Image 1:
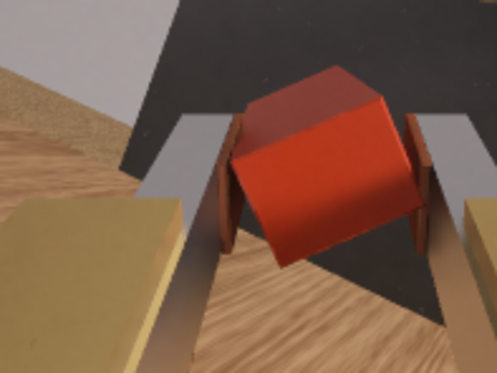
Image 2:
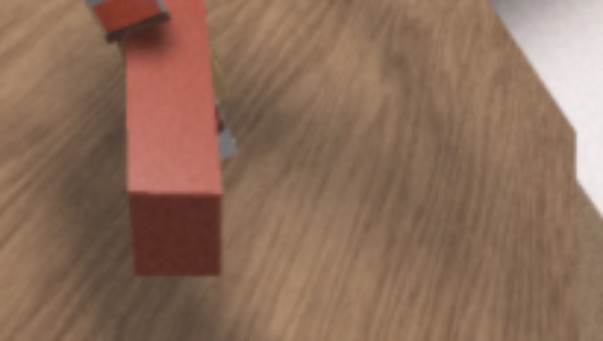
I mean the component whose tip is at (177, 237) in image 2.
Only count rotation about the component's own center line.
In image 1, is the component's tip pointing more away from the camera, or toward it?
Away
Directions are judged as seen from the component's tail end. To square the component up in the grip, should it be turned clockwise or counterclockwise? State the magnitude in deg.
23° clockwise
